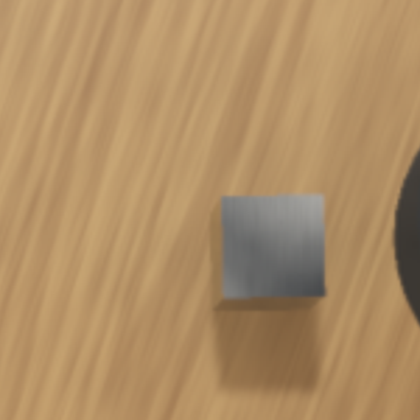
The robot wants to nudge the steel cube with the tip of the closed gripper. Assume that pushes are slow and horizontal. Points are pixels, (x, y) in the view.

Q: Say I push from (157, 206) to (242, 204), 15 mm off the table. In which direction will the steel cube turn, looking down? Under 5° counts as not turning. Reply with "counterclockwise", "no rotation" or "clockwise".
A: clockwise
